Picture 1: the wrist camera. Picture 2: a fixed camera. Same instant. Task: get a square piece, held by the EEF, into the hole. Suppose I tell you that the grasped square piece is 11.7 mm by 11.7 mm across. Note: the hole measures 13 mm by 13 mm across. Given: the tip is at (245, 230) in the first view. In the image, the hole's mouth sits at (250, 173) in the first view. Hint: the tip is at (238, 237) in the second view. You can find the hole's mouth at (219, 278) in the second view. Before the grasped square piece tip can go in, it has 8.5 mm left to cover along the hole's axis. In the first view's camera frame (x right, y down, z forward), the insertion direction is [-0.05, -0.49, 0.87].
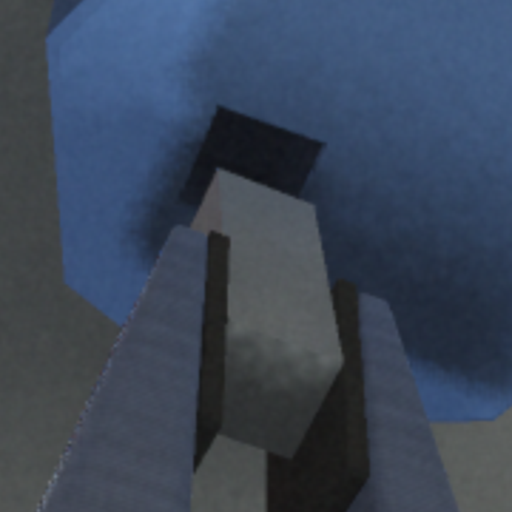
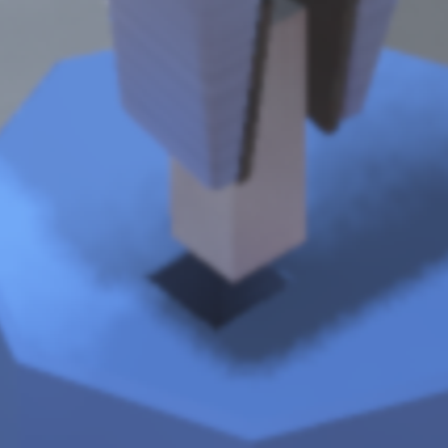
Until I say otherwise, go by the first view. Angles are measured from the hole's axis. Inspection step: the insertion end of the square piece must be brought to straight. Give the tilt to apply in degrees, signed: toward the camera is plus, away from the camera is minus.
2°
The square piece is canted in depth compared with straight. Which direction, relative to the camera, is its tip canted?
Away from the camera
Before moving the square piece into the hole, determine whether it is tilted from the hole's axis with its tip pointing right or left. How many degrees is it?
left, 1°
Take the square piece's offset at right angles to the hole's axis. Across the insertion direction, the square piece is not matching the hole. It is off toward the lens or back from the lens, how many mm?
Back from the lens, 2.8 mm.
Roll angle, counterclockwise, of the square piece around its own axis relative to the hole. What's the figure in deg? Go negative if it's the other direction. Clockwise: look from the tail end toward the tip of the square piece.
-2
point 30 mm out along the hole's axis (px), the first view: (260, 305)
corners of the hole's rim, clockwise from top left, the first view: (218, 107), (323, 144), (280, 237), (178, 202)
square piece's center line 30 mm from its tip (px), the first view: (258, 366)
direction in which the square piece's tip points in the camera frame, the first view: [-0.06, -0.45, 0.89]
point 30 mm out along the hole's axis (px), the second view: (222, 89)
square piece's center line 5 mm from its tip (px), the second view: (237, 205)
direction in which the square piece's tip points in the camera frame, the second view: [-0.01, 0.78, 0.63]
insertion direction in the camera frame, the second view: [-0.04, 0.76, 0.65]
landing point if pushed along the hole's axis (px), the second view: (237, 289)
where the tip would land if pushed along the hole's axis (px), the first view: (242, 196)
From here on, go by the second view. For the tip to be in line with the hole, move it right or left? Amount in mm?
left, 2.3 mm
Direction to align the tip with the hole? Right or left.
left
